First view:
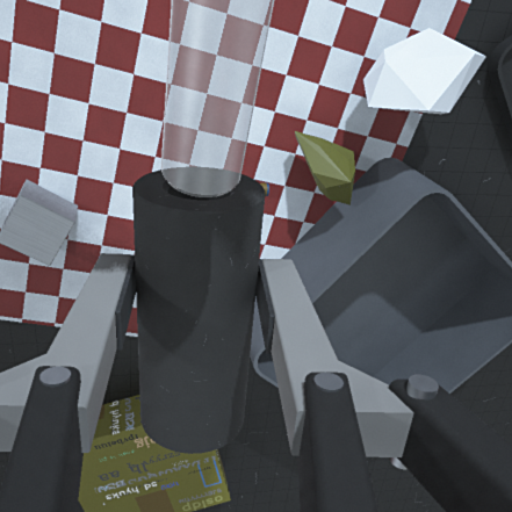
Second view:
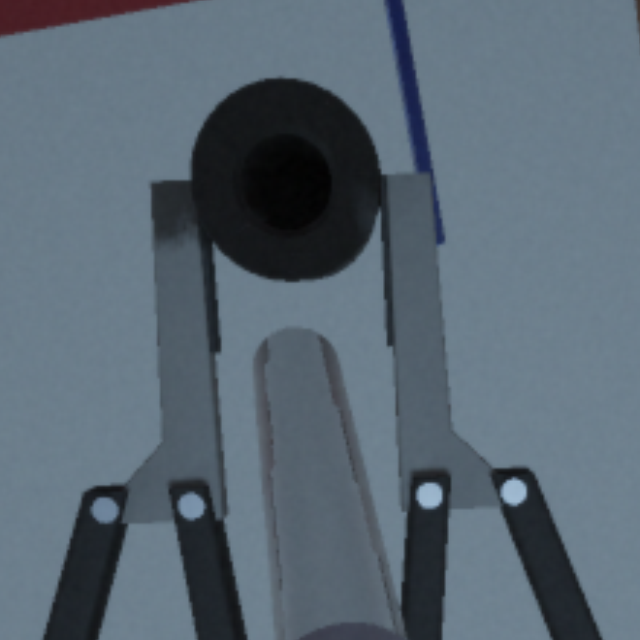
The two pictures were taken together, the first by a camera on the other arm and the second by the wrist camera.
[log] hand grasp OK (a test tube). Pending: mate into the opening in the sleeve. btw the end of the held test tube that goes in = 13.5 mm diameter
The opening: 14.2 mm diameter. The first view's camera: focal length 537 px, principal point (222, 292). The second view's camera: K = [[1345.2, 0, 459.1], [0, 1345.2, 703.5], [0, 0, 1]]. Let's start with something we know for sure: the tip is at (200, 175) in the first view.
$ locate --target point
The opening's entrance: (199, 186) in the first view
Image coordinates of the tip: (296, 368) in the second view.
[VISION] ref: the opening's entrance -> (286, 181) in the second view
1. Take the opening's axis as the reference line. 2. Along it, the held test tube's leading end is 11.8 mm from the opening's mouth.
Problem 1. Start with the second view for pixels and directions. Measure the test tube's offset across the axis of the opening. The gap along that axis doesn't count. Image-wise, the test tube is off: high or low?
Low
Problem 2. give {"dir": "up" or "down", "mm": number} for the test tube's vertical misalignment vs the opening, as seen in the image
{"dir": "down", "mm": 28}
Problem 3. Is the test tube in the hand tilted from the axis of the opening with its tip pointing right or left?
Left
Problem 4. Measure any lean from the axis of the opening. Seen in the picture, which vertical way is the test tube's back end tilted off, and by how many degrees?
Down, 16°
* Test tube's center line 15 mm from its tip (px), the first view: (211, 91)
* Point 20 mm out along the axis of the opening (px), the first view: (202, 93)
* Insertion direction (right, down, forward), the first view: [-0.05, 0.86, 0.51]
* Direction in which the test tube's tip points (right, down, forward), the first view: [-0.14, 0.68, 0.72]
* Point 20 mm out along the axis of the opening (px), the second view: (278, 172)
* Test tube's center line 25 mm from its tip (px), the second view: (306, 430)
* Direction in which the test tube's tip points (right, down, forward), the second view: [-0.16, -0.55, 0.82]
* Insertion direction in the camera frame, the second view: [-0.07, -0.30, 0.95]
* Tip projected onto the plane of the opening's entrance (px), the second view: (299, 363)
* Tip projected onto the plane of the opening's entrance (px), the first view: (198, 238)
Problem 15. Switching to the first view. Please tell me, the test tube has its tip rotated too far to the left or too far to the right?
Too far to the left.
